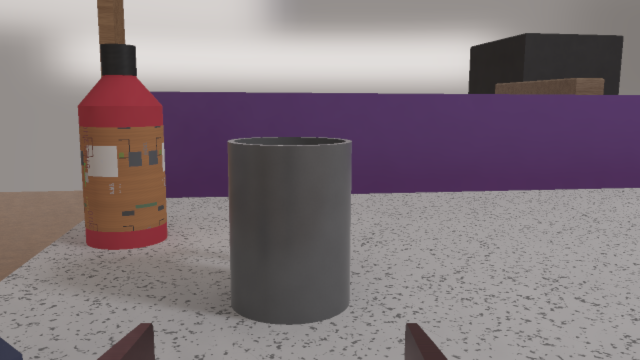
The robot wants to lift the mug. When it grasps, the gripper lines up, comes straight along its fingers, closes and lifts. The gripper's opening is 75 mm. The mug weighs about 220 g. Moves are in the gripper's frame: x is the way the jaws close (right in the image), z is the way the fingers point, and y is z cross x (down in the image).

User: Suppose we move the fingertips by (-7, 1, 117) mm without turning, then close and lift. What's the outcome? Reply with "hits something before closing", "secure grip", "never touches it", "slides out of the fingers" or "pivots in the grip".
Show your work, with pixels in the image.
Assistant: Open fingertips: (209, 245) and (352, 245)
Their height above the table: 47 mm
Way in: clear.
Between the pads: nothing. They close 6 mm short of it.
Answer: never touches it

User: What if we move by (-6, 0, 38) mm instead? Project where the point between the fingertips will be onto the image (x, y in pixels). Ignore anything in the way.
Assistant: (269, 300)

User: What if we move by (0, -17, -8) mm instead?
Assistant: (277, 304)

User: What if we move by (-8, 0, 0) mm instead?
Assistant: (253, 348)

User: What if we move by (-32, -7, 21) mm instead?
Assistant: (190, 301)

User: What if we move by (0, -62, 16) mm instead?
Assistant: (281, 137)
